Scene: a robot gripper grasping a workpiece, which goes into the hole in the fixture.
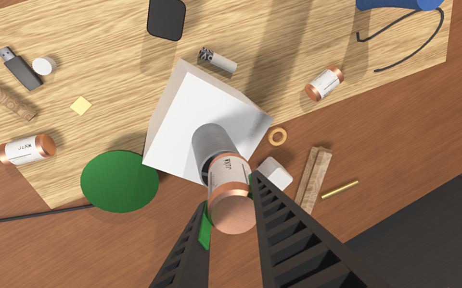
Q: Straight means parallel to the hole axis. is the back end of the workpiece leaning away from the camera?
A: no
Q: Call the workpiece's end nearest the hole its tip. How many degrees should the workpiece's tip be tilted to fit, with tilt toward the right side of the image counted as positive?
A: -8°
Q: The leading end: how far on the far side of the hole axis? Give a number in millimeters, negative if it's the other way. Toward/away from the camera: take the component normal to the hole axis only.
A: -3.0
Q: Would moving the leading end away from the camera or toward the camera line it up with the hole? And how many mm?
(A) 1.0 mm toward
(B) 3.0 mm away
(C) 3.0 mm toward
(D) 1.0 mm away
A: B
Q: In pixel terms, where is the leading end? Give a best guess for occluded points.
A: [229, 170]
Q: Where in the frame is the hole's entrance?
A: [223, 171]
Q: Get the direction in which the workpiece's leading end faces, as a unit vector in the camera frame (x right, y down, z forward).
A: [-0.07, -0.38, 0.92]
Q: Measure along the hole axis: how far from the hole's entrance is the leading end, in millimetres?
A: 5.8 mm
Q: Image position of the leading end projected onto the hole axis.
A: [224, 175]
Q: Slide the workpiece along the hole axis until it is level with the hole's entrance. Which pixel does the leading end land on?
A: [227, 166]
